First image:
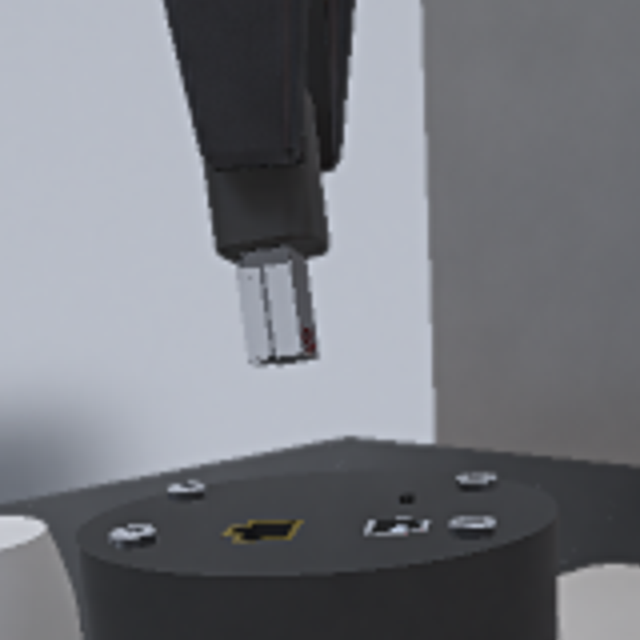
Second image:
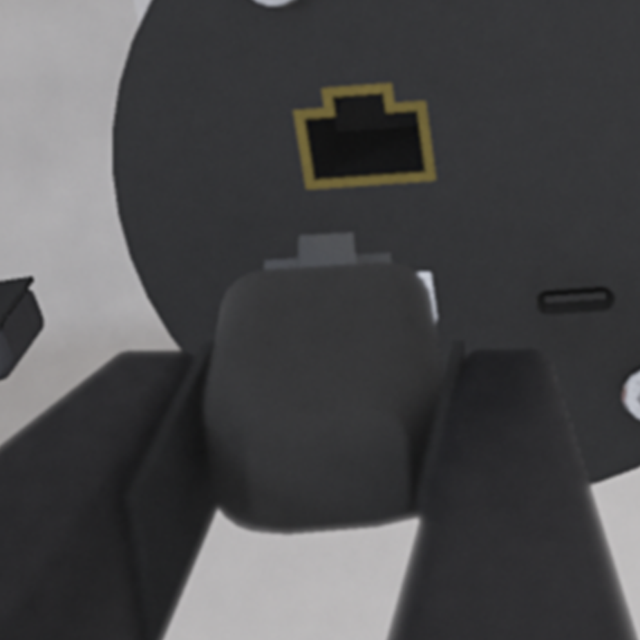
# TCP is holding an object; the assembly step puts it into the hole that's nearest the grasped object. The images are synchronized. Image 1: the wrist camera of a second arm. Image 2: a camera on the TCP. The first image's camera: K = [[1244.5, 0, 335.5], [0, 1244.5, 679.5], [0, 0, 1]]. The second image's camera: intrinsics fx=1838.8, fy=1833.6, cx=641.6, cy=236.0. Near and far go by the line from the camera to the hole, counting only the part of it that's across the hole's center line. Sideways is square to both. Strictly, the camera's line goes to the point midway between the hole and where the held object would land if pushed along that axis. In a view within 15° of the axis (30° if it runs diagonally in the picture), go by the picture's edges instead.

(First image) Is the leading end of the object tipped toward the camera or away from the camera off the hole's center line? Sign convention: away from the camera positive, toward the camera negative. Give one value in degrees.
-10.8
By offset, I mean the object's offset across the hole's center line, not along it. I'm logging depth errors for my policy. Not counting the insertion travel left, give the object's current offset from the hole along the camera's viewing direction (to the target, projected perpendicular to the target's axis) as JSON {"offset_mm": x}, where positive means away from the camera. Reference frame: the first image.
{"offset_mm": -1.2}
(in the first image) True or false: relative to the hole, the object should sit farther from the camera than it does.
True
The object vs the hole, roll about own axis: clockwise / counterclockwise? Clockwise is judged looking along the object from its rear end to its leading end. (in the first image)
Clockwise
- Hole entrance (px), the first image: (268, 530)
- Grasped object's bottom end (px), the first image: (289, 360)
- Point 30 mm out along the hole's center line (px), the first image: (253, 328)
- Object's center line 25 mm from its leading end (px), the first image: (265, 182)
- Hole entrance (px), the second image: (365, 145)
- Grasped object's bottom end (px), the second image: (330, 289)
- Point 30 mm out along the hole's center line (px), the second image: (316, 260)
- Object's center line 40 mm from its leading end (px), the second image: (328, 459)
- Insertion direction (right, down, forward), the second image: [0.01, -0.40, 0.92]
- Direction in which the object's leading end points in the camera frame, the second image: [-0.16, -0.29, 0.94]
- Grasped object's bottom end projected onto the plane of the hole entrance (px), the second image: (369, 189)
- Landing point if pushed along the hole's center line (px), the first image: (300, 529)
